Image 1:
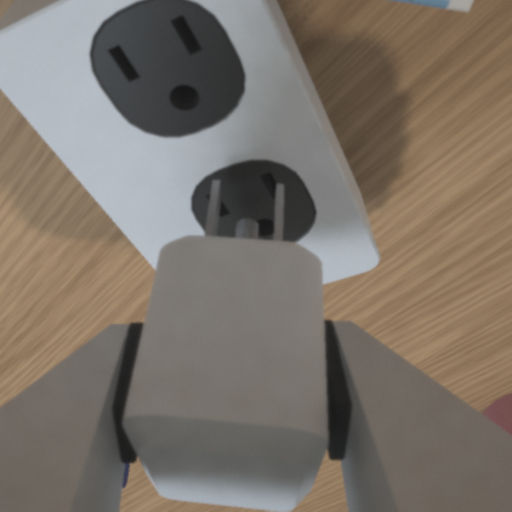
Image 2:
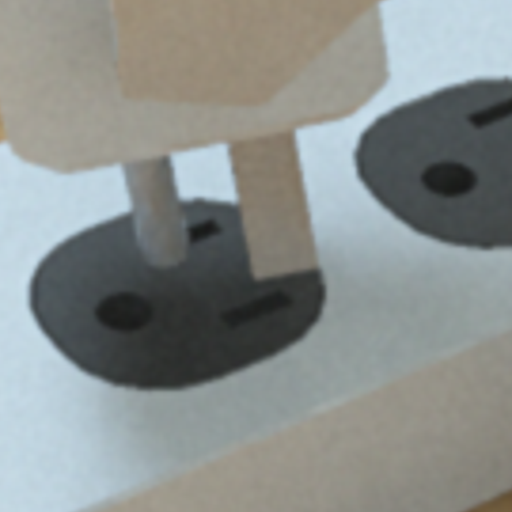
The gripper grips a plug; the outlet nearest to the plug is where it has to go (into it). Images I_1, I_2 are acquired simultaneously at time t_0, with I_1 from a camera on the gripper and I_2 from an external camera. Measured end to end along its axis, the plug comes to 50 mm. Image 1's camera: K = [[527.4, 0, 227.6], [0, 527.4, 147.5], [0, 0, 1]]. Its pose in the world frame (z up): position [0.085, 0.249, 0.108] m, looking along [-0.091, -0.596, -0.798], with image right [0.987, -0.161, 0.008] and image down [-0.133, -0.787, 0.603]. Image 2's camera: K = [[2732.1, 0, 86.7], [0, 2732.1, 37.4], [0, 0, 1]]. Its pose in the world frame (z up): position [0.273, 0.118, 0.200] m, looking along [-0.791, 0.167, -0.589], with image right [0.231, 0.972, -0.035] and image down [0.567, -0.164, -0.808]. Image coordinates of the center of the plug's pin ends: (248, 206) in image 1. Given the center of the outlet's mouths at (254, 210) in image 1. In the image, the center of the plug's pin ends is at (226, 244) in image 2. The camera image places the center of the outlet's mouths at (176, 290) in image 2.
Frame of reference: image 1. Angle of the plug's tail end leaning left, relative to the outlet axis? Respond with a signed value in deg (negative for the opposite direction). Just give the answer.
6
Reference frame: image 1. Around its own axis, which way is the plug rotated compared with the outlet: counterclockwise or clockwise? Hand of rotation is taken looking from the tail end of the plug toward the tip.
Clockwise
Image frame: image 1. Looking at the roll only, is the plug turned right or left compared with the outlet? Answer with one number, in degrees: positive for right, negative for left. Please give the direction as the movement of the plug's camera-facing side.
25
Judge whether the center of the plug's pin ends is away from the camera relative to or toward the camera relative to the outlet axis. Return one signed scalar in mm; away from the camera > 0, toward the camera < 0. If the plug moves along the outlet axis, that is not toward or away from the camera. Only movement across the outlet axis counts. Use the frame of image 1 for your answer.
-5.2
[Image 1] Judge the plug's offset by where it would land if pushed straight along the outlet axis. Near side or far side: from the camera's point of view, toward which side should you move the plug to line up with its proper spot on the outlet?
Far side
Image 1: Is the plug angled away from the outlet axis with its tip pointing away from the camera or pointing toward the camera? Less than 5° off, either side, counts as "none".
Toward
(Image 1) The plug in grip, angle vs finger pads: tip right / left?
Right
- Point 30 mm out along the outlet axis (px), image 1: (262, 329)
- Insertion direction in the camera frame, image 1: [-0.01, -0.60, 0.80]
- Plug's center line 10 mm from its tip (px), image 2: (209, 160)
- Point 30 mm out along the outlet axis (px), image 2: (171, 42)
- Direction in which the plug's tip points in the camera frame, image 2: [0.19, 0.84, 0.50]
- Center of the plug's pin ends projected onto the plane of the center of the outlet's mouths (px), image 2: (226, 275)
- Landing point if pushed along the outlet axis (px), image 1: (247, 193)
